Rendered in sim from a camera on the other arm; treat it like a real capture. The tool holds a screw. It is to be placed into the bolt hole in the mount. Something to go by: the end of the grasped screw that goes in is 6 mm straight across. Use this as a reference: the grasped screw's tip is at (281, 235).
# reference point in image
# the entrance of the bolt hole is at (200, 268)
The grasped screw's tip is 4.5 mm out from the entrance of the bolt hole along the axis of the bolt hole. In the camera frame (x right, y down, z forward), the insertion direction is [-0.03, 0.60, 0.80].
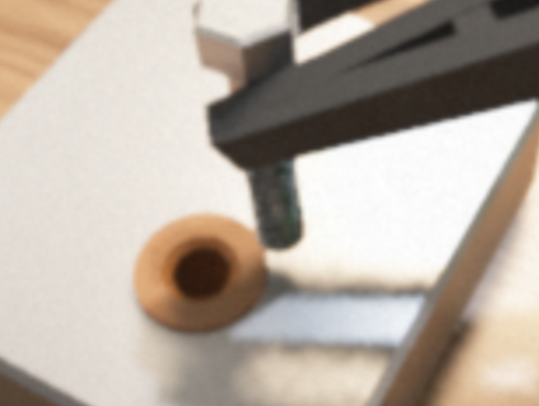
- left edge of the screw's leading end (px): (257, 240)
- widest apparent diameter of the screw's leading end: 50 px
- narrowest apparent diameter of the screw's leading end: 37 px
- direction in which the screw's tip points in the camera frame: [0.02, 0.73, 0.68]
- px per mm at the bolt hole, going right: 8.6
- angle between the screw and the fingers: 66°
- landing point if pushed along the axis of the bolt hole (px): (284, 254)
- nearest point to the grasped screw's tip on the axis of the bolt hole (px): (195, 249)

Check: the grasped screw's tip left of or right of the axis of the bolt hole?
right

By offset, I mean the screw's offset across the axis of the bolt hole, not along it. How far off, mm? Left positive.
-10.0 mm

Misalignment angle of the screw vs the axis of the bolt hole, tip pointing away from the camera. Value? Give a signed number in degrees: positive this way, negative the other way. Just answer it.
-10

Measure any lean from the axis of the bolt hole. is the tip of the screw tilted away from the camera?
no
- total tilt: 10°
